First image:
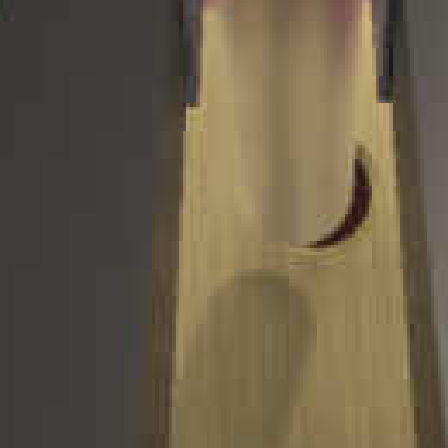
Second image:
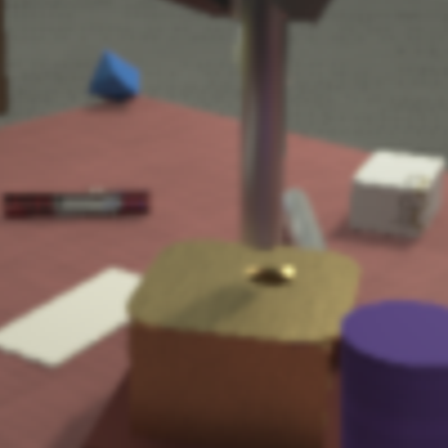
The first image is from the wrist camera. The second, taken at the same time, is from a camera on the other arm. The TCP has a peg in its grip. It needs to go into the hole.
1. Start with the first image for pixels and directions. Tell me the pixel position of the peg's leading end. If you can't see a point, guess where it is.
(295, 191)
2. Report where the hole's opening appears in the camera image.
(316, 190)
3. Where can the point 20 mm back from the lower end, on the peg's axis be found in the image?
(293, 127)
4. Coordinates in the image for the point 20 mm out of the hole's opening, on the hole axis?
(318, 129)
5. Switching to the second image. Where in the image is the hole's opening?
(270, 275)
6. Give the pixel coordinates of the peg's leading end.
(260, 245)
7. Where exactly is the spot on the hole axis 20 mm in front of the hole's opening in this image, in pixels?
(272, 208)
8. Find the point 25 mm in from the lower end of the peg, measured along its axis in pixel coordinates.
(262, 157)
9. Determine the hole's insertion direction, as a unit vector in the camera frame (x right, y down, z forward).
[0.00, 0.93, 0.36]
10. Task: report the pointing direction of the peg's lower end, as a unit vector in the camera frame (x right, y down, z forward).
[0.00, 0.93, 0.35]
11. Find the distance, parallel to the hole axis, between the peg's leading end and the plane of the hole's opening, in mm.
10.0 mm
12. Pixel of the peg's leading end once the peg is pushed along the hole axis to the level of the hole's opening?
(259, 278)
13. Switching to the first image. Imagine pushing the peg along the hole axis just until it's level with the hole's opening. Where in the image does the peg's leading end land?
(295, 219)
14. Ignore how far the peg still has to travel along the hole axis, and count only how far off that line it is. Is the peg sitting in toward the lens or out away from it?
in
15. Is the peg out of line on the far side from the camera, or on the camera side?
On the camera side, 3.3 mm.
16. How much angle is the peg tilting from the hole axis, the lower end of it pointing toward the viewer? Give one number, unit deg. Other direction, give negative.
0
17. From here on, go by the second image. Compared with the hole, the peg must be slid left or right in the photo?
Right
